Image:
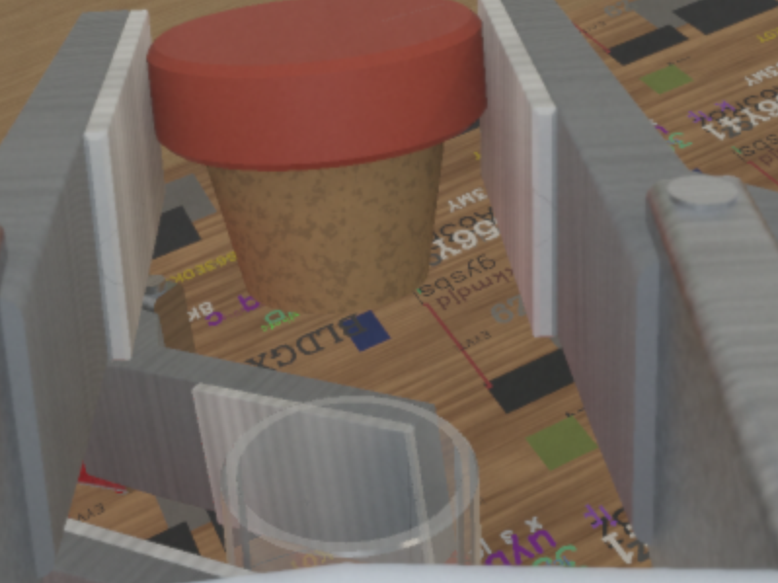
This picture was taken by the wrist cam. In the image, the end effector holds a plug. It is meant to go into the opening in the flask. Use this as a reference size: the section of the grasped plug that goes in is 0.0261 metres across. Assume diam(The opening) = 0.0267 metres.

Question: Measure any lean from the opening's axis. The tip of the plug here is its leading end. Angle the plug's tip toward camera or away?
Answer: away
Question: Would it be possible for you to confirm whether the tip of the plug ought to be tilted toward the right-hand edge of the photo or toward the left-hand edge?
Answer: It ought to be tilted toward the left-hand edge.
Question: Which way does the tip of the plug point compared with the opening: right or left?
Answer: Right
